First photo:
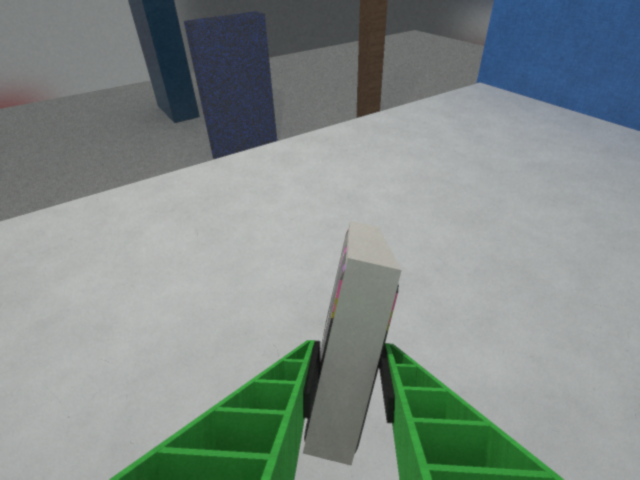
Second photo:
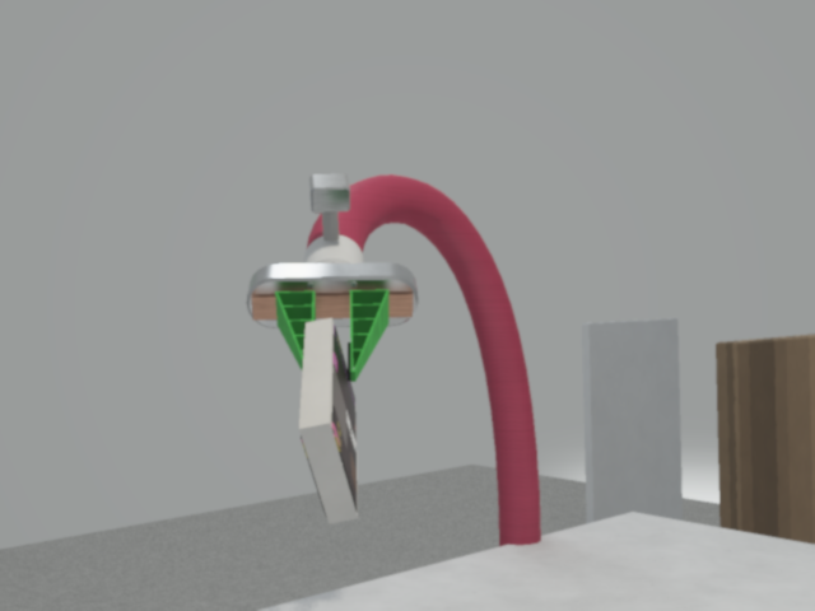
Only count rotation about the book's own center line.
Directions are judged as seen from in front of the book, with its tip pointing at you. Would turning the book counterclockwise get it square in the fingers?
no
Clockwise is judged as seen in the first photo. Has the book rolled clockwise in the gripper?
yes
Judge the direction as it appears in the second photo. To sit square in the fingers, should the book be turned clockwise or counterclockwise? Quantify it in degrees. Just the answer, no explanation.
clockwise, 12°
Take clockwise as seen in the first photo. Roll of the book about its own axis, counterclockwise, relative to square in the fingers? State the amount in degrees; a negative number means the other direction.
-12
